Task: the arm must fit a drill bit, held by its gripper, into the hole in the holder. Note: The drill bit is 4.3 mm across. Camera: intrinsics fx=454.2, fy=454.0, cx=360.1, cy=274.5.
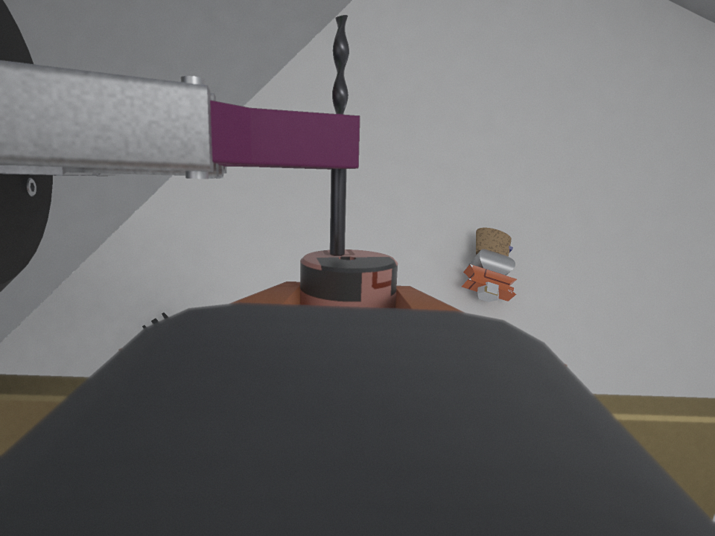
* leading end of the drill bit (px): (337, 255)
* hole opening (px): (347, 258)
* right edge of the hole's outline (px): (356, 258)
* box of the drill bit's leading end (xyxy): [331, 254, 343, 256]
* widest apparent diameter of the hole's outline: 18 px
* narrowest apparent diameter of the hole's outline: 4 px
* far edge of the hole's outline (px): (347, 256)
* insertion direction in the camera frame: [-0.04, 0.97, 0.24]
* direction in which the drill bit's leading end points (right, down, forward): [-0.03, 0.98, 0.20]
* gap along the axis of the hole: 1.2 mm
